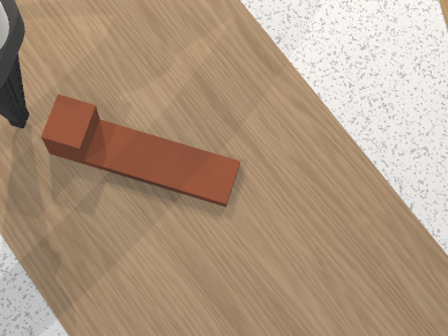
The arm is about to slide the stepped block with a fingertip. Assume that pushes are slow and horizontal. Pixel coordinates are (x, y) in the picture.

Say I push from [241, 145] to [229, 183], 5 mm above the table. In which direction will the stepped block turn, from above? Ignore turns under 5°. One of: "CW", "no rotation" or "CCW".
CW
